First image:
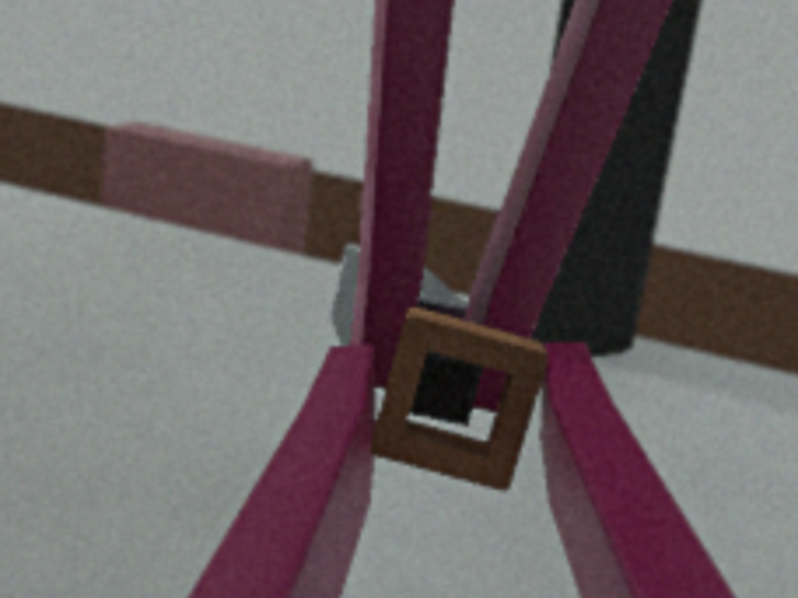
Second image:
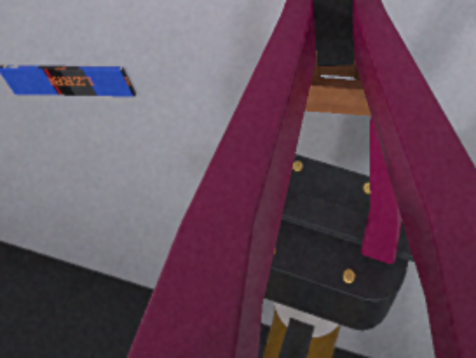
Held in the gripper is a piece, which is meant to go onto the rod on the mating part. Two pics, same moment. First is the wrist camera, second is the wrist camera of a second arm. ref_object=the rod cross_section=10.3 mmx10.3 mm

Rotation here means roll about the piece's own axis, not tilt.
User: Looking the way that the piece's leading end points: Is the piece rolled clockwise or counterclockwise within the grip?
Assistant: clockwise
